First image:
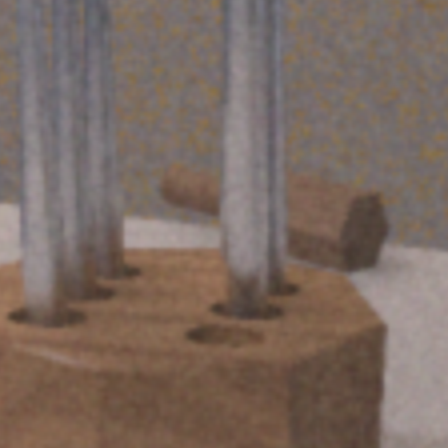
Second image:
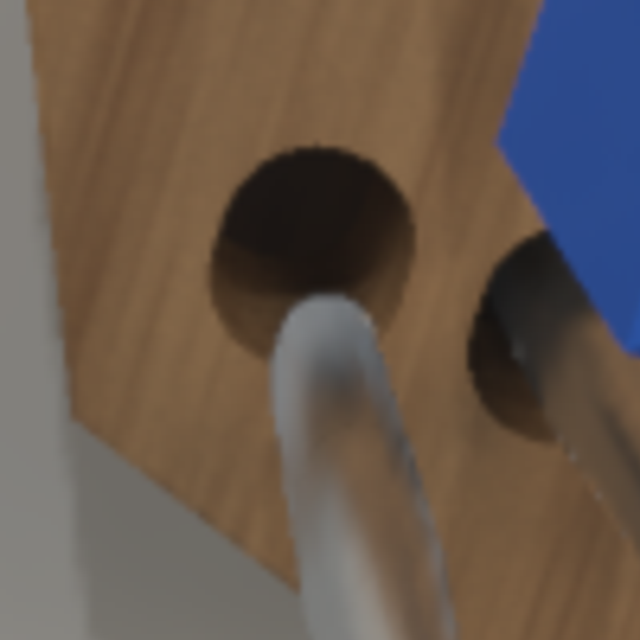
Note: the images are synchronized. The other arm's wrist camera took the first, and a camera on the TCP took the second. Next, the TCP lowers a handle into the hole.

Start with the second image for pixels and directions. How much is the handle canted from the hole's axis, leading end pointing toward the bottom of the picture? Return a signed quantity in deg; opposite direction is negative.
0
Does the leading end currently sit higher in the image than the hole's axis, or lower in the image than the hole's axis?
Lower
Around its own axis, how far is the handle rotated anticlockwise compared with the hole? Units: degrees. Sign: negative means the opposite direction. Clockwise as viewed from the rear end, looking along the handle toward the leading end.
0
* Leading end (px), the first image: (242, 278)
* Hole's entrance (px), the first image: (225, 335)
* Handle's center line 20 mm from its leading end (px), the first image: (243, 166)
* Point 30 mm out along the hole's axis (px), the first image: (226, 171)
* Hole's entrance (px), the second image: (312, 259)
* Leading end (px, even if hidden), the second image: (319, 345)
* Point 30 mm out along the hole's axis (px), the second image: (340, 372)
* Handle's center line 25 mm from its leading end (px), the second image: (344, 454)
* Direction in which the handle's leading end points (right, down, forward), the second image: [-0.09, -0.22, 0.97]
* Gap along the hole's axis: 11 mm
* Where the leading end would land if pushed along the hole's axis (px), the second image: (310, 305)
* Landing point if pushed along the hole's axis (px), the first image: (241, 336)
